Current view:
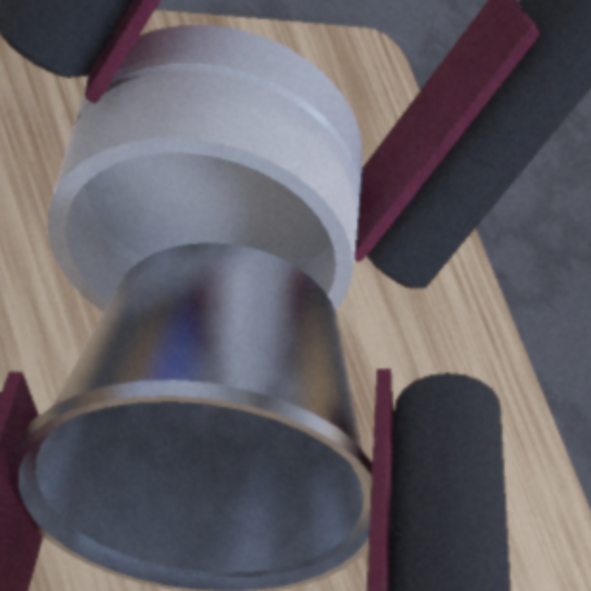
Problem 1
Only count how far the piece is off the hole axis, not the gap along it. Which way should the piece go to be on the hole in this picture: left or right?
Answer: left
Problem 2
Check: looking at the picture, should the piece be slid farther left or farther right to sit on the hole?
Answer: Farther left
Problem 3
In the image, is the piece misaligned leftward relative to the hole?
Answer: No
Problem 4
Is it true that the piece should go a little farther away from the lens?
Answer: No
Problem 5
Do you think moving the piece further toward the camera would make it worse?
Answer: No
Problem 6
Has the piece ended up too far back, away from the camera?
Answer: Yes
